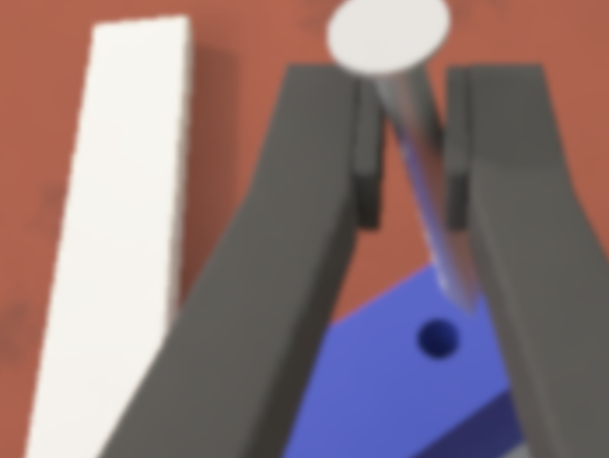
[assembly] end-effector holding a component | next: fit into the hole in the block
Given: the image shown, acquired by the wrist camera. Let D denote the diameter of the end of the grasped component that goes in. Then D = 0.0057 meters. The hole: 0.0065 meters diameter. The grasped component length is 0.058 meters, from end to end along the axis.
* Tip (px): (472, 315)
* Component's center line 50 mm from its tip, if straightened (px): (480, 69)
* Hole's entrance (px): (438, 338)
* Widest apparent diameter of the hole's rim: 45 px
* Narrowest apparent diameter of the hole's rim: 42 px
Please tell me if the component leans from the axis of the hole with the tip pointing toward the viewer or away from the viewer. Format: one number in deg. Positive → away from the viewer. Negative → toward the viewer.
1
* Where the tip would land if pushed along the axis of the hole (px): (471, 345)
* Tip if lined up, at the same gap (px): (438, 308)
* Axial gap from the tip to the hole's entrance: 8.1 mm
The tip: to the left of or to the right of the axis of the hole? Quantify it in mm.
Right, 4.7 mm
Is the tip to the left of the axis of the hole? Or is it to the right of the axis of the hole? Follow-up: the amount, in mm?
Right, 4.7 mm
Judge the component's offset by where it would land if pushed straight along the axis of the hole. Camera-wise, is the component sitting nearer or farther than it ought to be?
nearer
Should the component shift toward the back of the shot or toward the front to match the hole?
Toward the back
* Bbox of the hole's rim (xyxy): [416, 317, 461, 360]
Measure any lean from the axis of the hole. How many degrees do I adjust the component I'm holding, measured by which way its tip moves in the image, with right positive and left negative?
-10°
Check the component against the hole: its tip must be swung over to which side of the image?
Left
